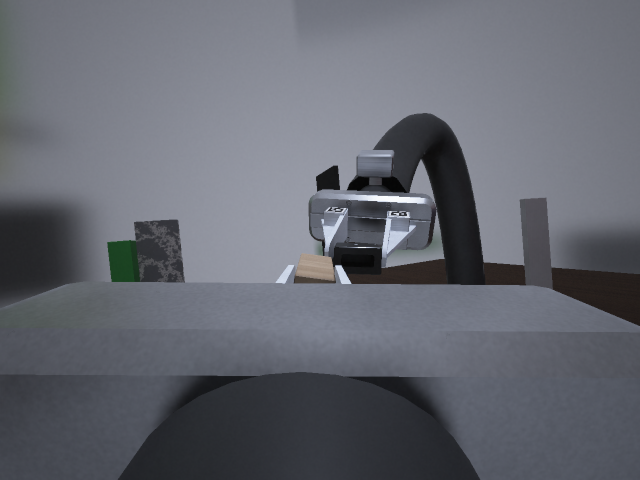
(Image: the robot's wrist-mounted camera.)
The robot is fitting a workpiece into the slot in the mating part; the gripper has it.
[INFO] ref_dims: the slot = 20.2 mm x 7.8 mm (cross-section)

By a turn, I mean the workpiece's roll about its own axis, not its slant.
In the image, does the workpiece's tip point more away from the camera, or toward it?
away
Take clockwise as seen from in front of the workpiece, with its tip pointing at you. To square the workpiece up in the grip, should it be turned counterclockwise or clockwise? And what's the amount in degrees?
clockwise, 7.5 degrees
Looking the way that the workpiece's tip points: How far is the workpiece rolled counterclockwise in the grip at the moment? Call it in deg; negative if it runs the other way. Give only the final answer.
-7.5
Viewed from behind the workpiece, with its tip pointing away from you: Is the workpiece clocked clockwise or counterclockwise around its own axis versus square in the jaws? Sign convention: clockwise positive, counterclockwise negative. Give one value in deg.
7.5
